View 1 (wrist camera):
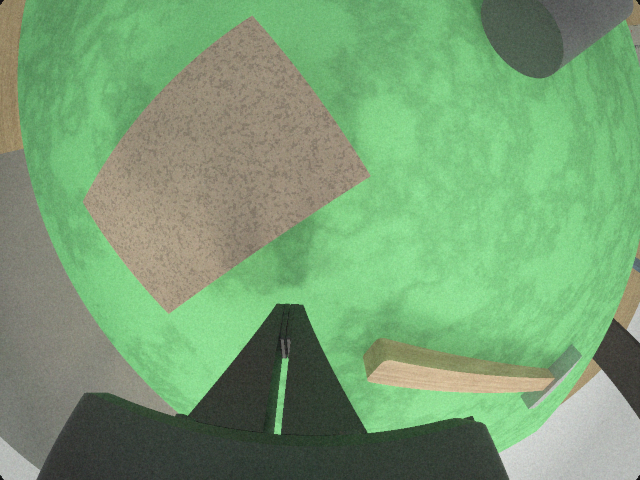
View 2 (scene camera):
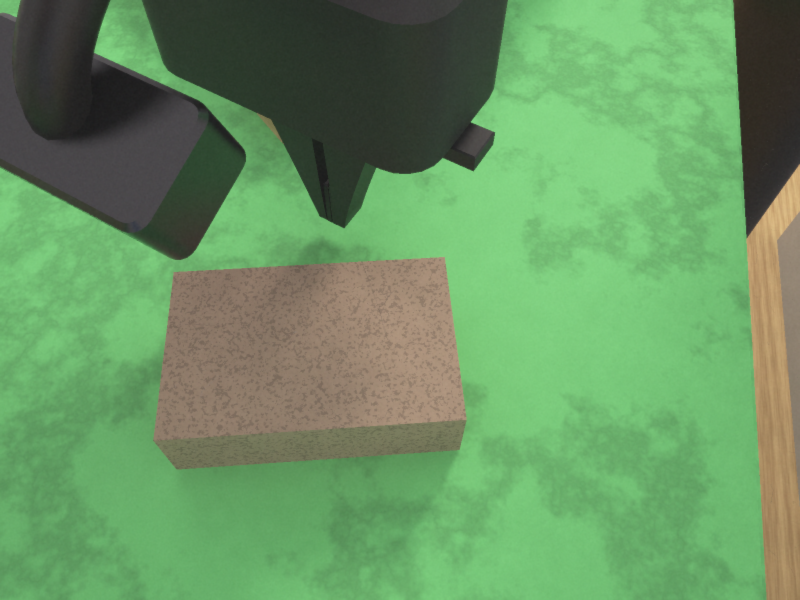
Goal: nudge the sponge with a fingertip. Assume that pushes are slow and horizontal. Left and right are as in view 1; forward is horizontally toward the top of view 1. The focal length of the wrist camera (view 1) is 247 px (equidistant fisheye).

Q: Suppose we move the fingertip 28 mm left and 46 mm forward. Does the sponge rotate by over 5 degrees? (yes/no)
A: yes

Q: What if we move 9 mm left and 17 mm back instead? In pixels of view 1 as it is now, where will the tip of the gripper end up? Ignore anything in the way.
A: (274, 340)

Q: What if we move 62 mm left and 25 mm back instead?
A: (183, 342)

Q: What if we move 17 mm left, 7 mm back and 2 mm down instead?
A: (257, 321)

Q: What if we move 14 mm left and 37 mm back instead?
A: (269, 364)
